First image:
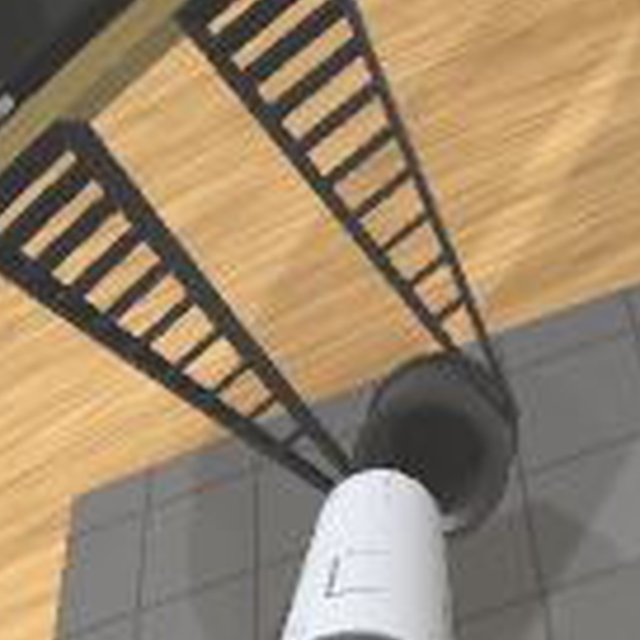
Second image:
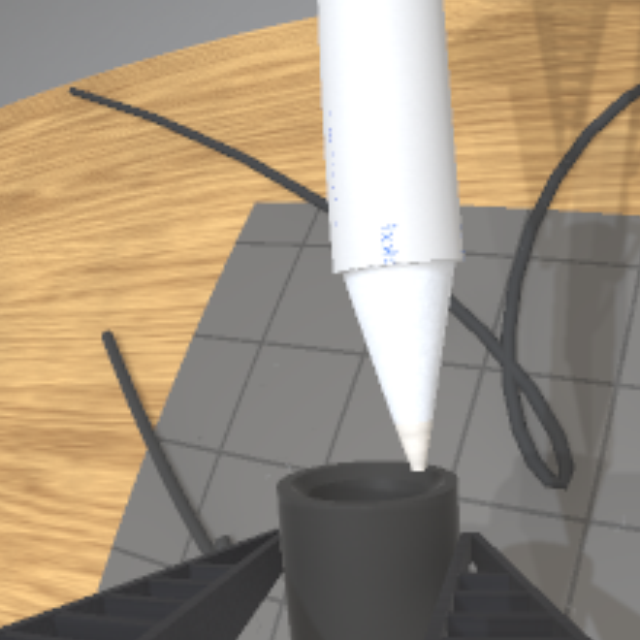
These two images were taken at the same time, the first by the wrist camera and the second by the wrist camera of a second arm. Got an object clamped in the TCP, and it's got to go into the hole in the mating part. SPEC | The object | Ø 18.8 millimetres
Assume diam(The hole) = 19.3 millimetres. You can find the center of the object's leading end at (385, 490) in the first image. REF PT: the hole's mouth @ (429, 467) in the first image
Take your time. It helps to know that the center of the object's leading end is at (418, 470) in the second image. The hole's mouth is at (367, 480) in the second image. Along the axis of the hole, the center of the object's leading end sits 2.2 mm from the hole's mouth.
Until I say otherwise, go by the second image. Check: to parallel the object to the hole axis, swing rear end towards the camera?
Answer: Yes
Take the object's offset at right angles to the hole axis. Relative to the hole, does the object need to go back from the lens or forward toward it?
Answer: Back from the lens, 3.4 mm.
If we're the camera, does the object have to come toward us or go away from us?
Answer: away from us
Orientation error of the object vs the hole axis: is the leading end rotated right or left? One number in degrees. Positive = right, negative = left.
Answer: 4.5
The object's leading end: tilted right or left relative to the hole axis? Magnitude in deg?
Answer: 4.5° right
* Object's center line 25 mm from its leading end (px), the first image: (381, 525)
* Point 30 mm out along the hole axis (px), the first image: (415, 512)
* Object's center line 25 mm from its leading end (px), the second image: (401, 298)
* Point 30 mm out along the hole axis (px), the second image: (362, 278)
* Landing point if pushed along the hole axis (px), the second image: (419, 484)
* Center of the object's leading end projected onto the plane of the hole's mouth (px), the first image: (386, 487)
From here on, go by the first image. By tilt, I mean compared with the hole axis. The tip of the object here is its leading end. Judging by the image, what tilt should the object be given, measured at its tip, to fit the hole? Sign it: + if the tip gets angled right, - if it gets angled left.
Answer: 4.9°
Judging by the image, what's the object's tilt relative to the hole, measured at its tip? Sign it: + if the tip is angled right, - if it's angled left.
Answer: -4.9°
